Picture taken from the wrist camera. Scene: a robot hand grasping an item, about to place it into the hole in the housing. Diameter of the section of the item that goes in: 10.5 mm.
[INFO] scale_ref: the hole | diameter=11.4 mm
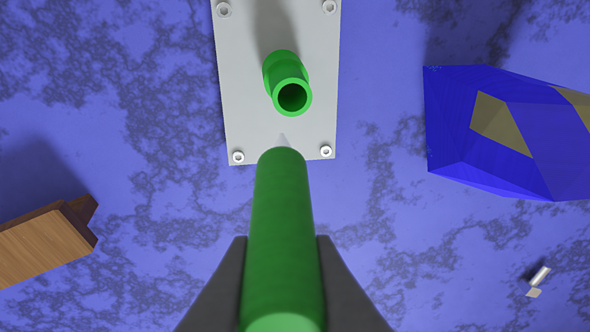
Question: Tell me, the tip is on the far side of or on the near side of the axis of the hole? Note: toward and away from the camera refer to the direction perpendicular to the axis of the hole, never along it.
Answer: far side
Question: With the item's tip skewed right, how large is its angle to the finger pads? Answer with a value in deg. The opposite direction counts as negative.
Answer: 0
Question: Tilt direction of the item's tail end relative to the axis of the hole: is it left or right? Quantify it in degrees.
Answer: 5° left
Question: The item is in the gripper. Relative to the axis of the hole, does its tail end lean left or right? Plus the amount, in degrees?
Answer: 5° left
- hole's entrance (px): [292, 97]
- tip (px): [281, 135]
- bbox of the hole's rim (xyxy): [277, 83, 307, 112]
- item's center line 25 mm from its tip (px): [281, 174]
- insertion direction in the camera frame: [-0.12, -0.47, 0.87]
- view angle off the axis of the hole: 19°
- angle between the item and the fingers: 0°
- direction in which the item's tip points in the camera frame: [-0.03, -0.48, 0.88]
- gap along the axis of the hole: 2.7 cm
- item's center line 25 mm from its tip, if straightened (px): [289, 173]
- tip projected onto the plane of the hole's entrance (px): [275, 107]
